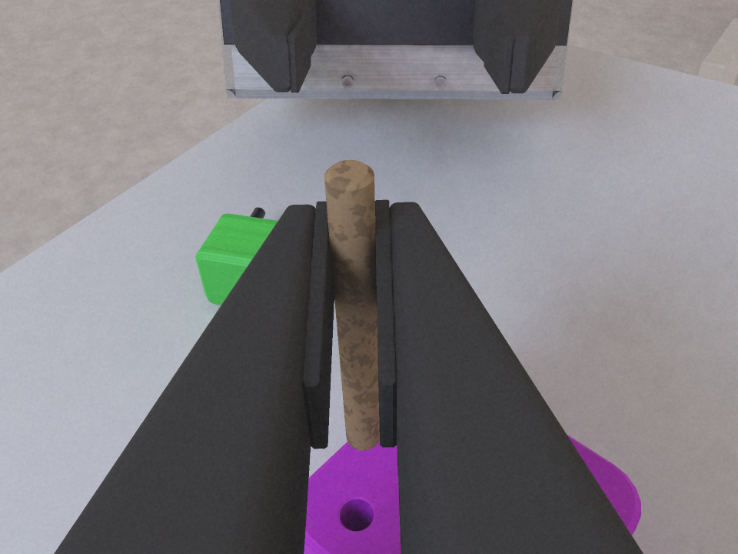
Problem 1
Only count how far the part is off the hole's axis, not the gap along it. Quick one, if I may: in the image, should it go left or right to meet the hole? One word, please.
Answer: left

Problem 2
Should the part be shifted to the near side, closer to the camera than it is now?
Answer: Yes

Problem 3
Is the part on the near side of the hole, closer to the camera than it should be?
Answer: No
